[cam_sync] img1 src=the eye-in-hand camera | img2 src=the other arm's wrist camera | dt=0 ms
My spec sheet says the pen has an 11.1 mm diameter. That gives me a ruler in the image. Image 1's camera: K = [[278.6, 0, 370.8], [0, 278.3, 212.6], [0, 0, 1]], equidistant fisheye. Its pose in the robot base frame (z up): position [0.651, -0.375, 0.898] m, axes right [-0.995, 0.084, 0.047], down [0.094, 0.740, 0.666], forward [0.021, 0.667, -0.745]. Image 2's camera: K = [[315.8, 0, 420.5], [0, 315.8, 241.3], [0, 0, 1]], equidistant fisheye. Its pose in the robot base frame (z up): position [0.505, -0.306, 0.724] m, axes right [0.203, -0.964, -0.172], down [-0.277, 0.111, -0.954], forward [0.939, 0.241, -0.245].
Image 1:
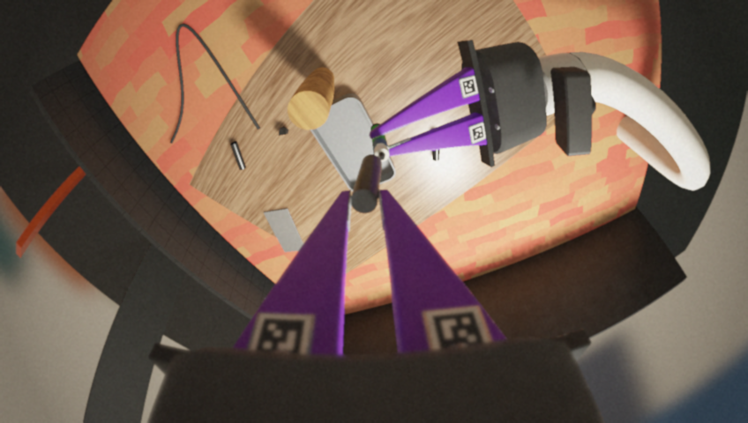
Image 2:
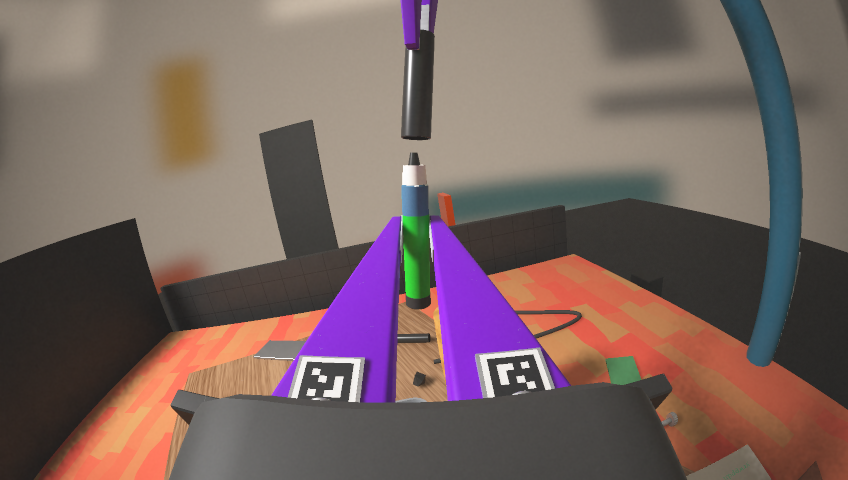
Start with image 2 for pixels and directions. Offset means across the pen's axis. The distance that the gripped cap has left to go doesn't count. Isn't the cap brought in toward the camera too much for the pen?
No
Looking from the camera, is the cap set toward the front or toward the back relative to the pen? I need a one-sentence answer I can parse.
It is set toward the back.
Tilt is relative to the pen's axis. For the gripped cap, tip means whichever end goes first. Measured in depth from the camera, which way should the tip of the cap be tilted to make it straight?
Away from the camera
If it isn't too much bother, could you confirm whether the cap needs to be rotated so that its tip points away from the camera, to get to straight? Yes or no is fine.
Yes
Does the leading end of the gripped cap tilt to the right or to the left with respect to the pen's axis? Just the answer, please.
Left
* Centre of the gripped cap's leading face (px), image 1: [371, 163]
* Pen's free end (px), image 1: [382, 158]
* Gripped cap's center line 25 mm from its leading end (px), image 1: [368, 178]
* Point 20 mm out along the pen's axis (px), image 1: [384, 169]
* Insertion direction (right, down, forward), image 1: [-0.03, -0.55, 0.84]
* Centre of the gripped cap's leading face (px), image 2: [415, 138]
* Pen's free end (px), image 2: [413, 152]
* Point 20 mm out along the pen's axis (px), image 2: [412, 108]
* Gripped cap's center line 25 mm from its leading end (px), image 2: [418, 87]
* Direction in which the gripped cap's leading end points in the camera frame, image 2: [-0.04, 0.98, 0.18]
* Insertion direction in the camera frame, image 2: [0.03, 0.96, 0.28]
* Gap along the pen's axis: 0.0068 m
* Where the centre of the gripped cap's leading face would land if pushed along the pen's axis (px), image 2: [416, 152]
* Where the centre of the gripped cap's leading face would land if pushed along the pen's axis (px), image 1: [371, 160]
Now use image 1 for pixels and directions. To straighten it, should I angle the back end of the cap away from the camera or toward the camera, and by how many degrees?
Away from the camera, 3 degrees
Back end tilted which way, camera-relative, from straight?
Toward the camera.
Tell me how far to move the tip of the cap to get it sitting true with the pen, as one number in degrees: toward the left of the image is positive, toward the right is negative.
6°
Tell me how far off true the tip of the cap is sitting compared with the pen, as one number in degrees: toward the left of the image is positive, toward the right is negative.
-6°
